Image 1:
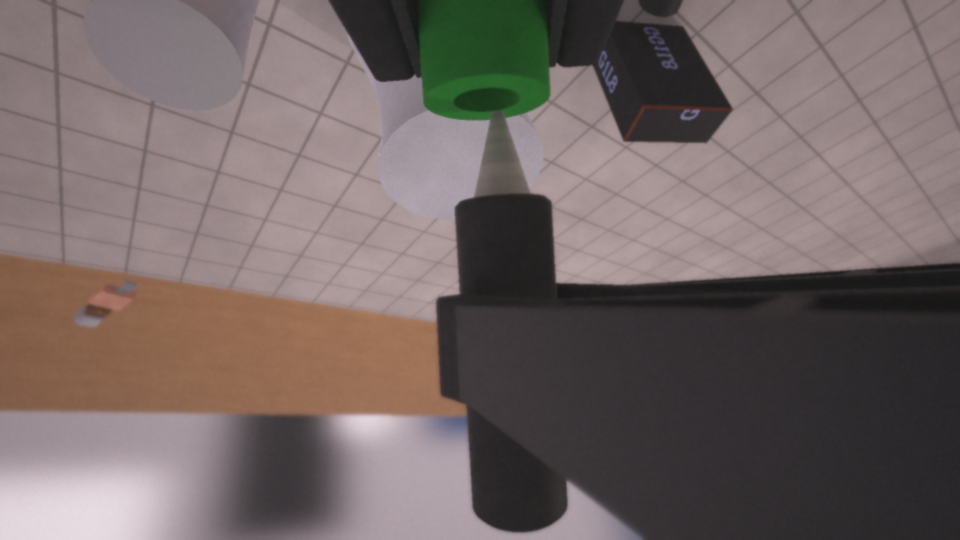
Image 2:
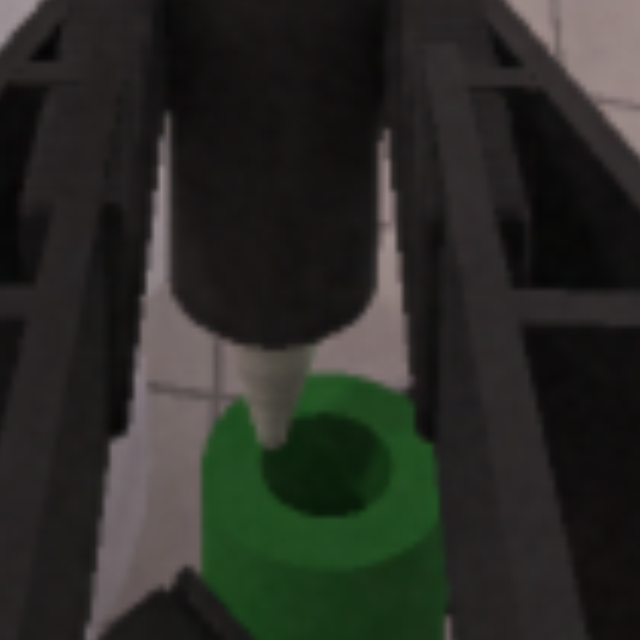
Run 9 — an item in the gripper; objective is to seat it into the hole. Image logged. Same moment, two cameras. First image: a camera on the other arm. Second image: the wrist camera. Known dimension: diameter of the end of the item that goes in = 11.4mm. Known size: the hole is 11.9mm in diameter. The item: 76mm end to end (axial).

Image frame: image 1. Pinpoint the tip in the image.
(497, 112)
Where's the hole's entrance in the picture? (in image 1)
(486, 100)
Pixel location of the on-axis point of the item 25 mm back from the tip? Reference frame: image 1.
(505, 245)
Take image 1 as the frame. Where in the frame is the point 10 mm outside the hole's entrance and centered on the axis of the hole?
(490, 157)
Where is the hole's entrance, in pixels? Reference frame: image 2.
(326, 463)
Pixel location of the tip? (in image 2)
(272, 438)
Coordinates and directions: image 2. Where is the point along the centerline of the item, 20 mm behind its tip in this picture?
(273, 248)
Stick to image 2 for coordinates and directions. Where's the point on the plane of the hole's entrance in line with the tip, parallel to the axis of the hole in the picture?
(272, 443)
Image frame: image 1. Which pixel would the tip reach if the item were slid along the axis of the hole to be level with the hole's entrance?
(497, 109)
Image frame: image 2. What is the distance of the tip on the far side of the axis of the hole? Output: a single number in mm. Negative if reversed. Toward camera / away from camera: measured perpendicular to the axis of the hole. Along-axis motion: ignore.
2.1
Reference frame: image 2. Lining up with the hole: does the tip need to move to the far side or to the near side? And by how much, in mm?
2.1 mm to the near side
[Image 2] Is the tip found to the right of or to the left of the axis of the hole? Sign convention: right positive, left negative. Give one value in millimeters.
-4.9
